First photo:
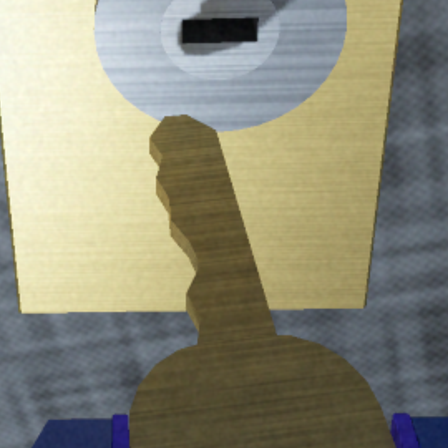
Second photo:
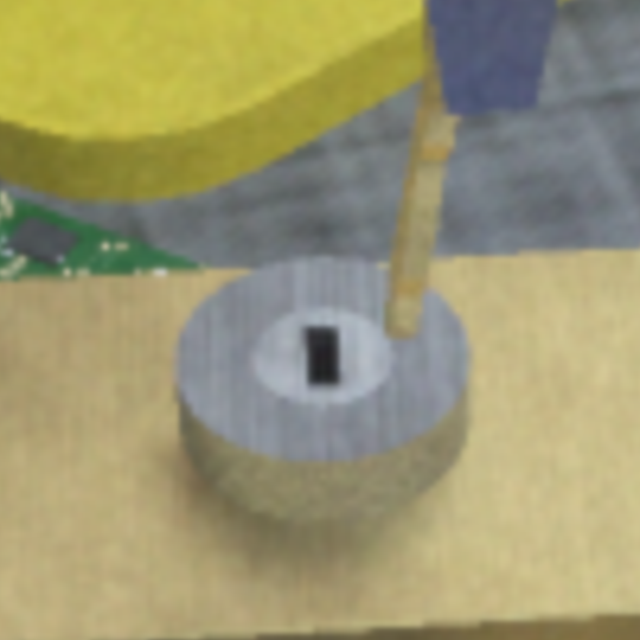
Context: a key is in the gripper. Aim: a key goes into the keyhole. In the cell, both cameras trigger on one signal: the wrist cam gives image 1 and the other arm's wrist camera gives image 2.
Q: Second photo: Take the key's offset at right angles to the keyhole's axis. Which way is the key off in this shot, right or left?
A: It's off to the right.

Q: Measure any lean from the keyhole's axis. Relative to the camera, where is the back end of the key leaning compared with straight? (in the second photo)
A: Away from the camera

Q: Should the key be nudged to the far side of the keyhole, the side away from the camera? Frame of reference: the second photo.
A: Yes

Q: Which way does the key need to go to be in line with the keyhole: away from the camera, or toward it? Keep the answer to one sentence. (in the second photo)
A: It needs to go away from the camera.

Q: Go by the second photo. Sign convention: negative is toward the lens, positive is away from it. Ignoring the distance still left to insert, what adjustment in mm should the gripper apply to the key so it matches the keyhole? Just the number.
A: 5.6

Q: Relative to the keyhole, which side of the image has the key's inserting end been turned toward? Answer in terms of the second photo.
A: Left
